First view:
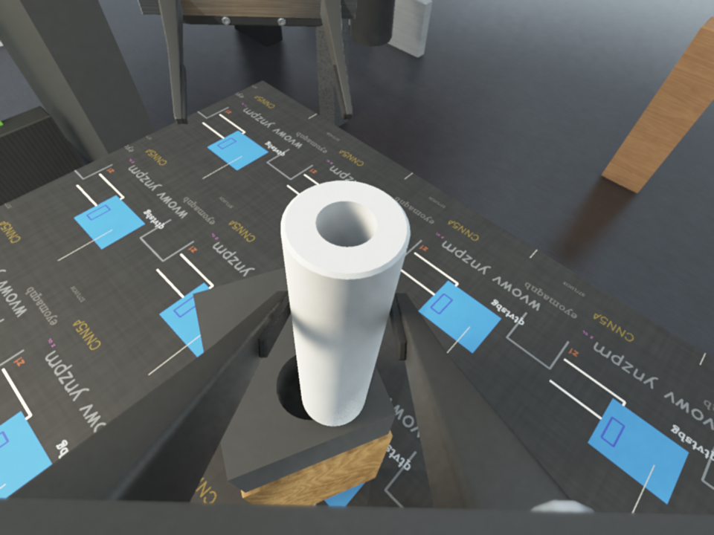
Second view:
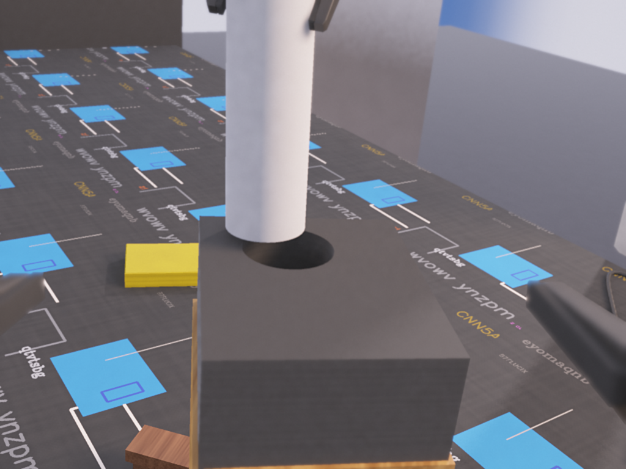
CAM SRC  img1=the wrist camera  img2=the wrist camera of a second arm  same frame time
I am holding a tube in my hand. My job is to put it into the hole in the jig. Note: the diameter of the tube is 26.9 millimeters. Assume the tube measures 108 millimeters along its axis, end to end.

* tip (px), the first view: [334, 393]
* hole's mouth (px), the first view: [312, 383]
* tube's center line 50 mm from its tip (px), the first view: [337, 342]
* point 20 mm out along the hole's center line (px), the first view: [309, 365]
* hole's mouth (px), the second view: [288, 247]
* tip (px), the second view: [265, 225]
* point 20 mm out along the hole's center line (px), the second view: [292, 192]
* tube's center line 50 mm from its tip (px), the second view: [269, 79]
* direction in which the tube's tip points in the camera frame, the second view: [-0.05, 0.91, 0.41]
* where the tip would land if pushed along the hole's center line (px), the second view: [264, 236]
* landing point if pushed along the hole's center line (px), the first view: [334, 396]
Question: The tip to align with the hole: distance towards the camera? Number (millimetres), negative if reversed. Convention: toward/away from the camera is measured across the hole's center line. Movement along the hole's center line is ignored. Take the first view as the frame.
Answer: -6.9
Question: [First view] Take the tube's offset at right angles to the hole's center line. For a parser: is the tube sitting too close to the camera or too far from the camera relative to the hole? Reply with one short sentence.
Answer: It is too close to the camera.
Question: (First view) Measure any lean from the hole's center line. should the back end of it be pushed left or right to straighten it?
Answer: left
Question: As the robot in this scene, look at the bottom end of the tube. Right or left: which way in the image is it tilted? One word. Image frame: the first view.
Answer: left
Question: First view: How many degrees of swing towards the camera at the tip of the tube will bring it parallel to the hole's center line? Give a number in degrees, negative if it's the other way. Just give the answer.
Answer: 1
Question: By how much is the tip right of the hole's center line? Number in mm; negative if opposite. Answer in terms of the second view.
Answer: -8.2
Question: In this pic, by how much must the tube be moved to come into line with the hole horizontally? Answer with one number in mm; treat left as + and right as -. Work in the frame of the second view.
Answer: -8.2 mm
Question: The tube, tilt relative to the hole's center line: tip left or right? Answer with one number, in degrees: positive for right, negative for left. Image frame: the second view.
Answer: 2
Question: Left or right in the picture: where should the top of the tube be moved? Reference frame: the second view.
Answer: Right
